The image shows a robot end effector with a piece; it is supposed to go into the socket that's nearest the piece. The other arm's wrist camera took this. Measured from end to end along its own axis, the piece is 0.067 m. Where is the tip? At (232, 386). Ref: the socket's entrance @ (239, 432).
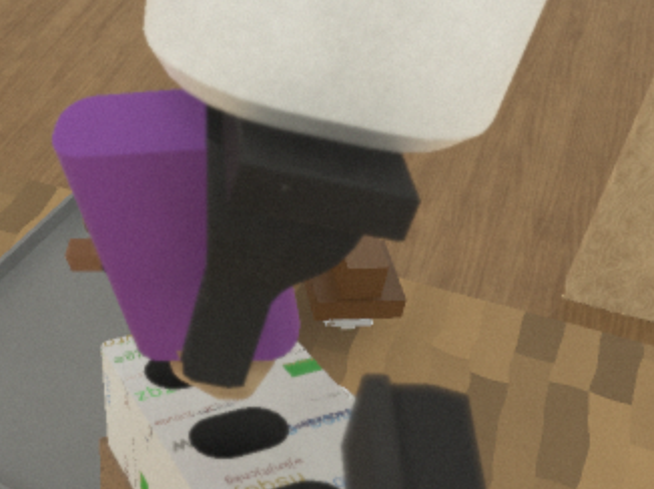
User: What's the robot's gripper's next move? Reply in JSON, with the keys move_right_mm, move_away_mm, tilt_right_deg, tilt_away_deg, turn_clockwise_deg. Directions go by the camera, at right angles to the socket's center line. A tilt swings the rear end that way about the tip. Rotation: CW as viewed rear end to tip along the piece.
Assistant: {"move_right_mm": 1.5, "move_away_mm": -2.6, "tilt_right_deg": 11, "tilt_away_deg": 18, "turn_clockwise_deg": -34}

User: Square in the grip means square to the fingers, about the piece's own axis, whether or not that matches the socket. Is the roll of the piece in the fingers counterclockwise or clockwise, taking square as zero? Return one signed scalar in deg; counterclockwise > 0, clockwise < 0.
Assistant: -13.7

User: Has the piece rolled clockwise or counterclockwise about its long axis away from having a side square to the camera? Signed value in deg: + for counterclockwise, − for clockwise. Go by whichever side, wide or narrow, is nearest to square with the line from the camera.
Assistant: -21.9
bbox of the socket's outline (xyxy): [188, 406, 289, 459]
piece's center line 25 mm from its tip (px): (208, 305)
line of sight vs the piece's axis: 37.0°
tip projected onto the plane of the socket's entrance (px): (232, 423)
